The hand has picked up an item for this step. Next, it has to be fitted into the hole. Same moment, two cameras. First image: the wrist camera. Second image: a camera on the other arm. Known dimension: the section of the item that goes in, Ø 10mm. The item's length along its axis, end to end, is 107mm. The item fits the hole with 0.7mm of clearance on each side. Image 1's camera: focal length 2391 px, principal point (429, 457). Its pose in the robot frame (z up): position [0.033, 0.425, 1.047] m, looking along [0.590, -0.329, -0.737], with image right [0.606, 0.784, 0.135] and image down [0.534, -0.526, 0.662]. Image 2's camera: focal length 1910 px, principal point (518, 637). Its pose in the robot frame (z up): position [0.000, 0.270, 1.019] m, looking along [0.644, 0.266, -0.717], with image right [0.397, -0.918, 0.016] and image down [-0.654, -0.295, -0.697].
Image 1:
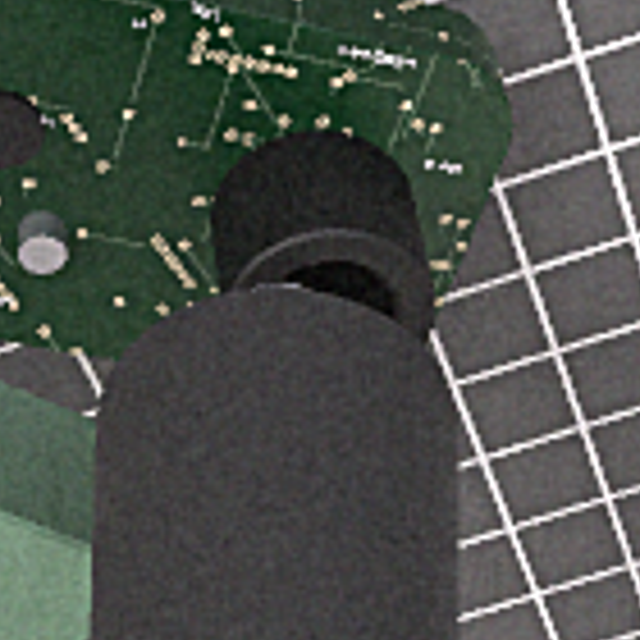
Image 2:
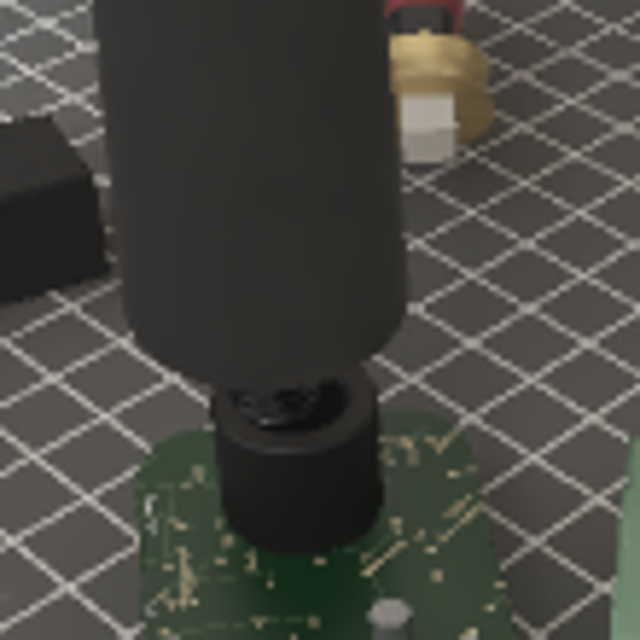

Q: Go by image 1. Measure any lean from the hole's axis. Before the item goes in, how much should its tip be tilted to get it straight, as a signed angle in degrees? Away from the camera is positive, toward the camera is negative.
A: -2°
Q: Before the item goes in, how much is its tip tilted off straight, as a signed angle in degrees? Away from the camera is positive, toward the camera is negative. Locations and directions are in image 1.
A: +2°
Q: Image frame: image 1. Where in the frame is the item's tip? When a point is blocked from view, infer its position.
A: (280, 326)
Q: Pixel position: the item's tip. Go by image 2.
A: (276, 393)
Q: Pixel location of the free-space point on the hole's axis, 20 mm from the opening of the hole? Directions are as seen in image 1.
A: (356, 473)
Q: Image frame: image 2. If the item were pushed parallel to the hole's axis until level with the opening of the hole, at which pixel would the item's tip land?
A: (279, 431)
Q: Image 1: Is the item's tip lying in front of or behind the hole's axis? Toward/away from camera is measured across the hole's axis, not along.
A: in front
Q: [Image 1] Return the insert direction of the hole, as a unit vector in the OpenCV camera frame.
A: [-0.13, -0.66, 0.74]
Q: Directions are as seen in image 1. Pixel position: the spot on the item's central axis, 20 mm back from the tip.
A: (277, 482)
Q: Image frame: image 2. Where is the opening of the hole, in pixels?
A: (294, 396)
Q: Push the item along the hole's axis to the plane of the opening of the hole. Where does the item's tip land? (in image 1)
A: (274, 289)
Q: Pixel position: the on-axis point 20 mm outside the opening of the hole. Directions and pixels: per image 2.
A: (280, 243)
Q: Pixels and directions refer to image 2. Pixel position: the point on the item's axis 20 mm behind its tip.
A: (262, 246)
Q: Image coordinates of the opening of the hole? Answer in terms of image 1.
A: (330, 319)
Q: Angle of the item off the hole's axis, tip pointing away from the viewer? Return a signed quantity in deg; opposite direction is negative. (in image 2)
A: 6
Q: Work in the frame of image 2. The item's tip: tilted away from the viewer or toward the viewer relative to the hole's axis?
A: away
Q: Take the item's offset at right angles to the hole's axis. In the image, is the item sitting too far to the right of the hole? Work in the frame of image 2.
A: No
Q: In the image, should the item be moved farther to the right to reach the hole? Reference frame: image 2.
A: Yes
